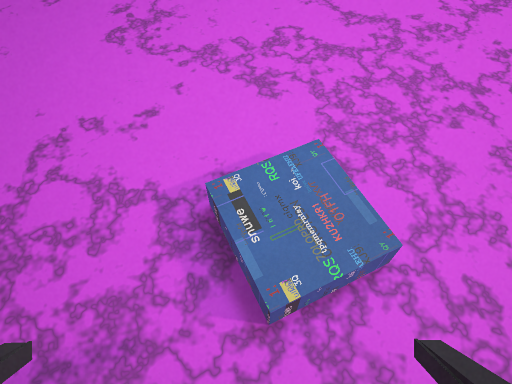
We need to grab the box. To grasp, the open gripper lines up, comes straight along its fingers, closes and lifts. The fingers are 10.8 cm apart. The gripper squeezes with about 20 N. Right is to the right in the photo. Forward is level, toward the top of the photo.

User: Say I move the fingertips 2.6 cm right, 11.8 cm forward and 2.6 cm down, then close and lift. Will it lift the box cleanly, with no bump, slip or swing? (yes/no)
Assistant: no
